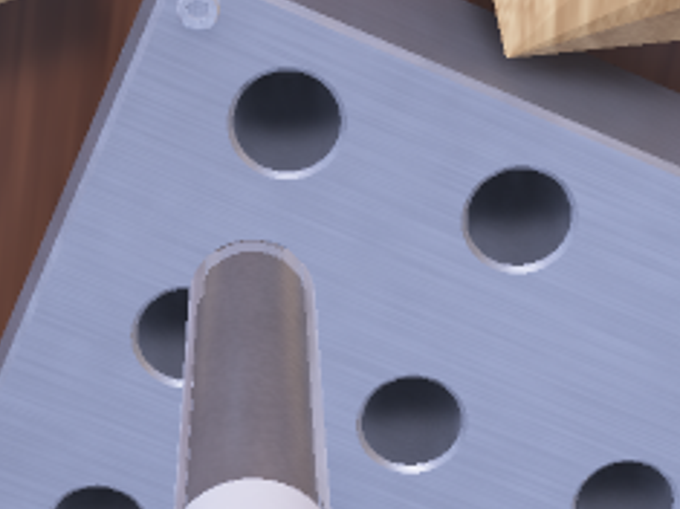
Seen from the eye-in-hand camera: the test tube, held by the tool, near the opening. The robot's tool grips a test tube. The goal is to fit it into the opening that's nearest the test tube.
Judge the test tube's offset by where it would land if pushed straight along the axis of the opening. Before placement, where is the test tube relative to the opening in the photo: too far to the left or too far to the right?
It's too far to the left.
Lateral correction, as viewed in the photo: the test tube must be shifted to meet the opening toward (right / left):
Right
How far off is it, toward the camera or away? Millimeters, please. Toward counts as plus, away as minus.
+1.7 mm
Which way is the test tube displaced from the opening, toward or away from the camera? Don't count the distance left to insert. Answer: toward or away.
toward
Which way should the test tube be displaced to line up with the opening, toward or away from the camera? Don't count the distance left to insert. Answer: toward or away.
away
